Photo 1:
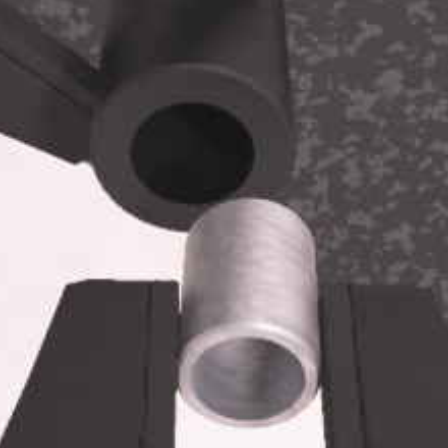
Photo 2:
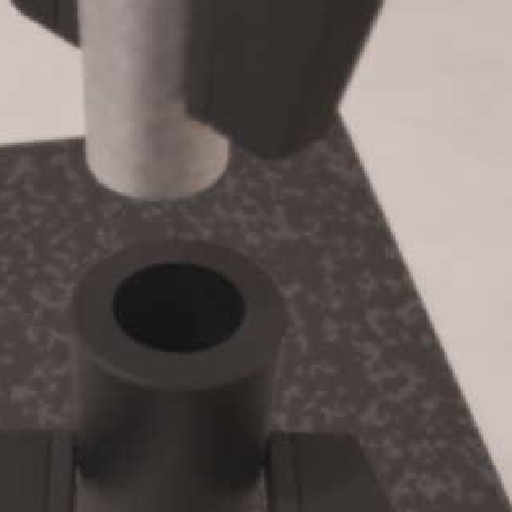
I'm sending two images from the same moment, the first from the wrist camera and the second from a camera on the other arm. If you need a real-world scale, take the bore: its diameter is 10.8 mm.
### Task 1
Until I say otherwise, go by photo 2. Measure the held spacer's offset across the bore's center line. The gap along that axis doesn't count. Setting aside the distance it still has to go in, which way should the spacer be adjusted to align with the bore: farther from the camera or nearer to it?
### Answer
Nearer
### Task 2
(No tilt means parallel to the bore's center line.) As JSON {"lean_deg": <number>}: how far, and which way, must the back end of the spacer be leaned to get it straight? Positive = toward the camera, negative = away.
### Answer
{"lean_deg": -3}
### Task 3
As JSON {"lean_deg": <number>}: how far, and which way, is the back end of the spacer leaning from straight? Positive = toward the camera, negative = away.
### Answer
{"lean_deg": 3}
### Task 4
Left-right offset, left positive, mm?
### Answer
2 mm
